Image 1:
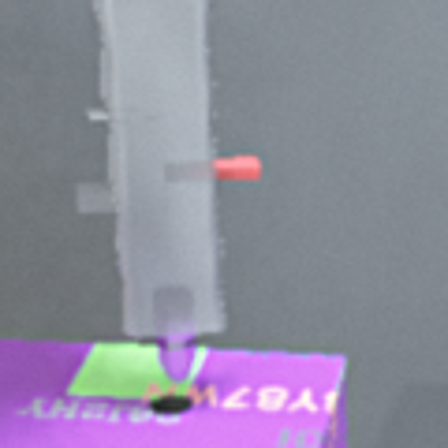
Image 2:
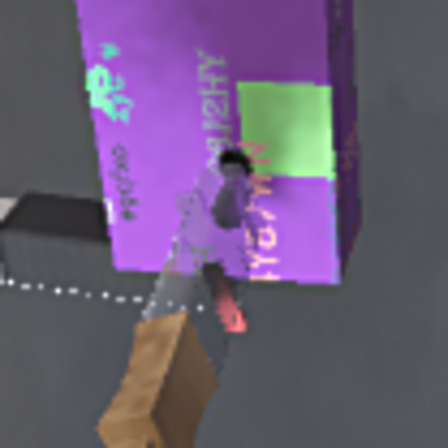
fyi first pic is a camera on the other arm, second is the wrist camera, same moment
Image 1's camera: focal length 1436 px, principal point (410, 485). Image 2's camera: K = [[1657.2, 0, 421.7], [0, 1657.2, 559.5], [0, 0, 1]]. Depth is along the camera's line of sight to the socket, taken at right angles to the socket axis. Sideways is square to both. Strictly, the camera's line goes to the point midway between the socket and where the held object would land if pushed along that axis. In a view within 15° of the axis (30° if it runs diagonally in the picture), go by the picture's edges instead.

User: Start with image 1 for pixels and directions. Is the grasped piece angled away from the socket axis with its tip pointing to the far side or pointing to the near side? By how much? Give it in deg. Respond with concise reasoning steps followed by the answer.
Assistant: If it were straight, the grasped piece would be seen about 62° from end-on
It's seen about 66° from end-on
Its back end leans 66 - 62 = 4° to the far side, so its tip points to the near side
Final answer: Near side, 4 deg
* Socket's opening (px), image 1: (170, 405)
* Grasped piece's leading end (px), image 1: (178, 378)
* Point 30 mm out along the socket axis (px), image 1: (142, 98)
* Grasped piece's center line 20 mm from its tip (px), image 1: (164, 174)
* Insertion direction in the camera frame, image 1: [-0.01, 0.84, 0.54]
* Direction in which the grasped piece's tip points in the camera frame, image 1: [-0.01, 0.88, 0.48]
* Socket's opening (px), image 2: (235, 165)
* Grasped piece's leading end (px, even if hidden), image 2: (240, 180)
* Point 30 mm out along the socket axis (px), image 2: (169, 292)
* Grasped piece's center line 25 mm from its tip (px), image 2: (202, 286)
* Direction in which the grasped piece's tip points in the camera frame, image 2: [0.08, -0.63, 0.77]
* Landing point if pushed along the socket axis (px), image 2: (244, 171)
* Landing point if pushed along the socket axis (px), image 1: (180, 400)
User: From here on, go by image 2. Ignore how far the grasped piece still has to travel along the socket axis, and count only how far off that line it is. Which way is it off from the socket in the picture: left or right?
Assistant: Right
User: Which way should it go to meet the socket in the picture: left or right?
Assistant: Left
